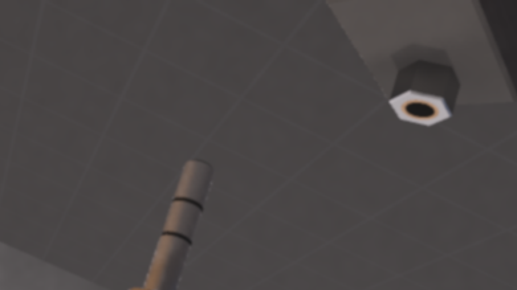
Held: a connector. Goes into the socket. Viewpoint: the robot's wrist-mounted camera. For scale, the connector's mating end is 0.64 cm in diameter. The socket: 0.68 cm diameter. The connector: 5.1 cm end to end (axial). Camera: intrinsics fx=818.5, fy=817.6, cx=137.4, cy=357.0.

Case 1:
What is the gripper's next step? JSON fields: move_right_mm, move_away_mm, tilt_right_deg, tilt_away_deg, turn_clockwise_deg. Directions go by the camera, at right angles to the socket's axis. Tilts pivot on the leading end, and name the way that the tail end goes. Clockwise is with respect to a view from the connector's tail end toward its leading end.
{"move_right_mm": 40.7, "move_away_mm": 21.8, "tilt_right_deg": 0, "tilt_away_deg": 4, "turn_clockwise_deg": 0}
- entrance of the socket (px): (419, 109)
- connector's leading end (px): (201, 165)
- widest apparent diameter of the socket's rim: 31 px
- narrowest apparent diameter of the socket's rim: 16 px
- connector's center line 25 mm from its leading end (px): (163, 277)
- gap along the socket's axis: 35.7 mm
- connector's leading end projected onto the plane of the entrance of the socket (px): (252, 9)
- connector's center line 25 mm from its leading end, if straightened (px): (163, 280)
